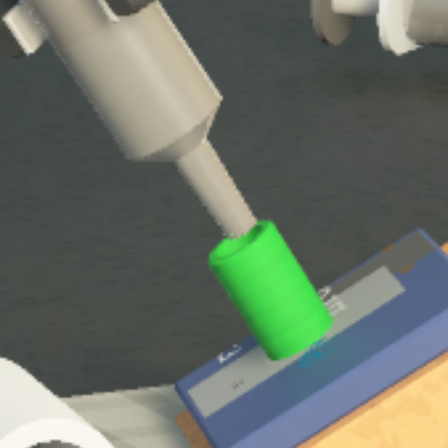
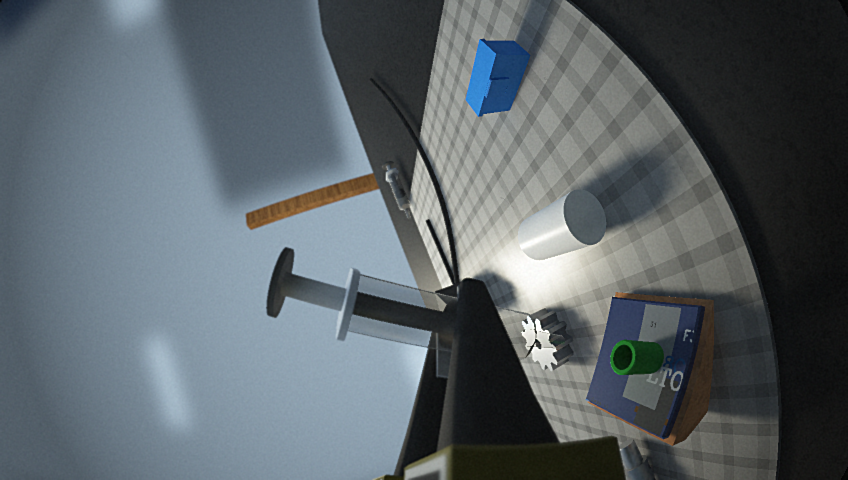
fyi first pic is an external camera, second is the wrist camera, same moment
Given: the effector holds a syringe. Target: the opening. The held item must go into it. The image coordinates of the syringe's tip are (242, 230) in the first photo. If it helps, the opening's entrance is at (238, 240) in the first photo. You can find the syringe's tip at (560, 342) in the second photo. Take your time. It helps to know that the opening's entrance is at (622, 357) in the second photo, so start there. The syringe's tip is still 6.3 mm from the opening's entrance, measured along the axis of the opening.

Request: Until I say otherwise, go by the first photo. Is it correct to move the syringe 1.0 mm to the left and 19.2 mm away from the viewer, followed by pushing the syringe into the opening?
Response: No. Tilt the syringe's back end 3 deg toward the viewer, pivoting on its tip. Then make that move, and slide it straight in.
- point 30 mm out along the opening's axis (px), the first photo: (108, 34)
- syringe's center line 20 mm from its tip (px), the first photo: (148, 89)
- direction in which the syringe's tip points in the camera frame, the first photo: [0.56, 0.80, 0.21]
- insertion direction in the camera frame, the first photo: [0.54, 0.80, 0.26]
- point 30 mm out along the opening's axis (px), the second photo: (531, 350)
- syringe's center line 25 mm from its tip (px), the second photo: (488, 331)
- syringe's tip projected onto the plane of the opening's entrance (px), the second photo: (575, 343)
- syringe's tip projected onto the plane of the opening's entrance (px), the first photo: (270, 274)
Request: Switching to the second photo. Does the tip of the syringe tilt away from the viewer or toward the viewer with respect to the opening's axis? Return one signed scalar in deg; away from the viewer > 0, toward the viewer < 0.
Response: +3
